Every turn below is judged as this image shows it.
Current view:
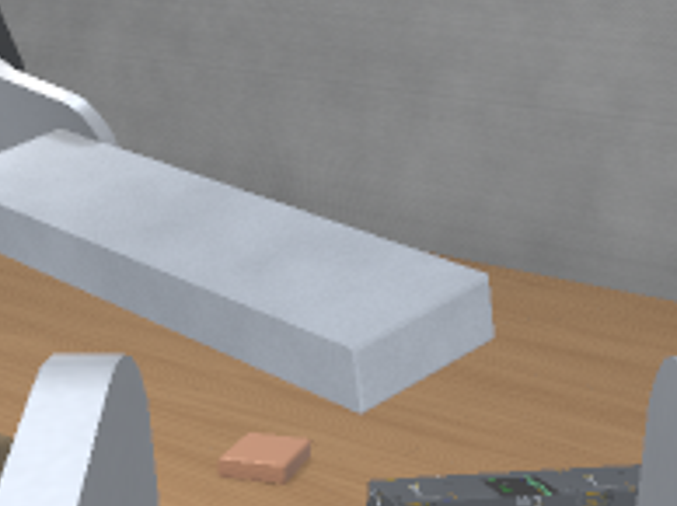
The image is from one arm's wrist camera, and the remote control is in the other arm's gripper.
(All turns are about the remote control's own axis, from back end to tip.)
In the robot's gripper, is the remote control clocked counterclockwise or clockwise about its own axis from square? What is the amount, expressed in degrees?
clockwise, 11 degrees
